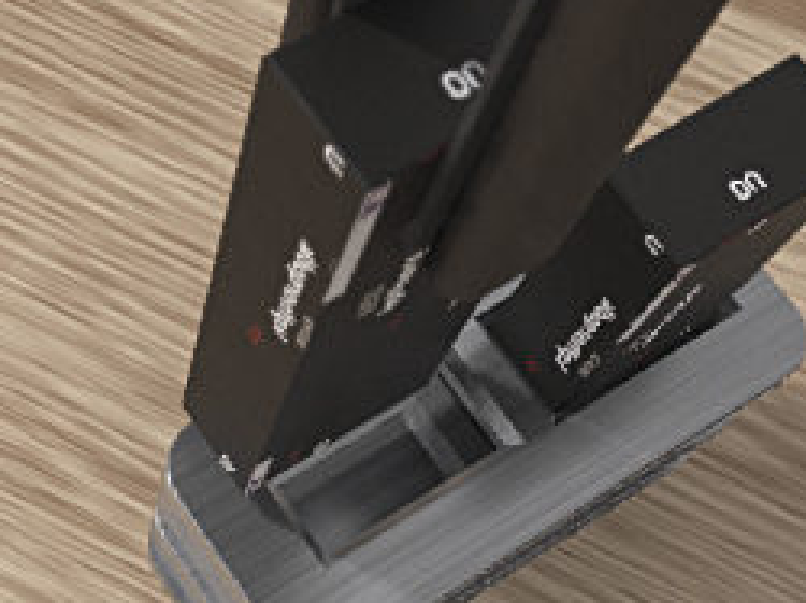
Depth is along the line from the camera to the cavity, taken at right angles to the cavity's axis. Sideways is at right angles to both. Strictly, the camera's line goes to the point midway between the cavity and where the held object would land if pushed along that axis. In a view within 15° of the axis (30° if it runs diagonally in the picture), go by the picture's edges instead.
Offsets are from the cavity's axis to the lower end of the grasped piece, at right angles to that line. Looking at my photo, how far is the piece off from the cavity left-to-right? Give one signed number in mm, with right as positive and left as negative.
-15.3 mm
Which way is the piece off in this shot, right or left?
It's off to the left.
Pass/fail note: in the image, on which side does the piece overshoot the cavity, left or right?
Left
